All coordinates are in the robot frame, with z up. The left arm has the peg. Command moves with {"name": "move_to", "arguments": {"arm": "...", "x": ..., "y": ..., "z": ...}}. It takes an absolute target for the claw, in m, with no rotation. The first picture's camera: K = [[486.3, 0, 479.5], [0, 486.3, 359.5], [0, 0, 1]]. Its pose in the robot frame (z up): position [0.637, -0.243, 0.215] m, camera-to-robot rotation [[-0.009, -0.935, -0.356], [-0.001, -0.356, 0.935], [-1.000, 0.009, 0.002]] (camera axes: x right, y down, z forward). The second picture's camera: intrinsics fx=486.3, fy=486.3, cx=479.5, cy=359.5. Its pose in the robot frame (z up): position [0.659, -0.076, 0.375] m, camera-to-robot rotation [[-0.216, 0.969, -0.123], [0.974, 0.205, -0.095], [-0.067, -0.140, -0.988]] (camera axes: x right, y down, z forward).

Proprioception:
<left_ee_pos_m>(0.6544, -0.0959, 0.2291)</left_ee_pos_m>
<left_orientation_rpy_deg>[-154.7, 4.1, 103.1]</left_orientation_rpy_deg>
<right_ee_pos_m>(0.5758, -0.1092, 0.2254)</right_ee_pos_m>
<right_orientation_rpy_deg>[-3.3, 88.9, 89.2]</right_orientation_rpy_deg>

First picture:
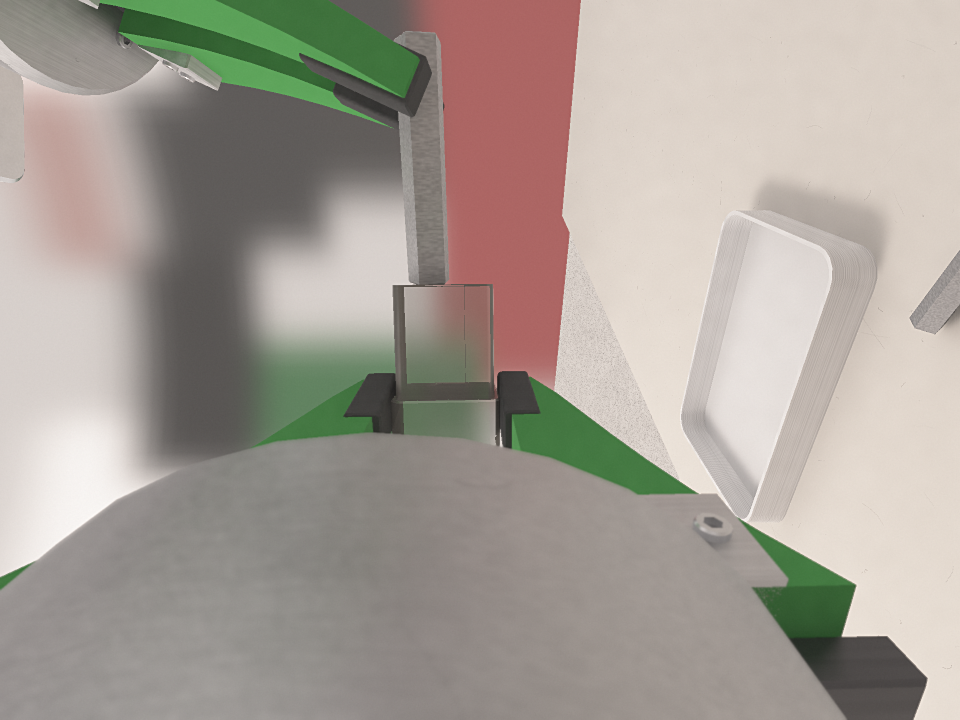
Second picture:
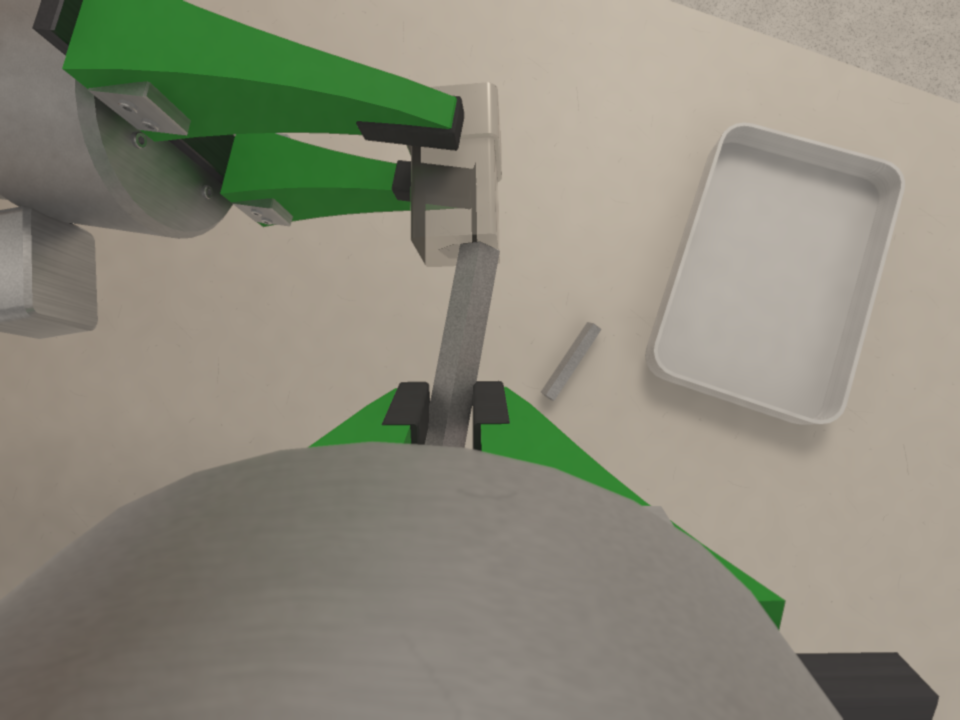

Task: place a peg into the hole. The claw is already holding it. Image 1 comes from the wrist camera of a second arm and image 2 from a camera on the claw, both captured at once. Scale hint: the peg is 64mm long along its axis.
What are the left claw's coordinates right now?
(0.6544, -0.0959, 0.2291)
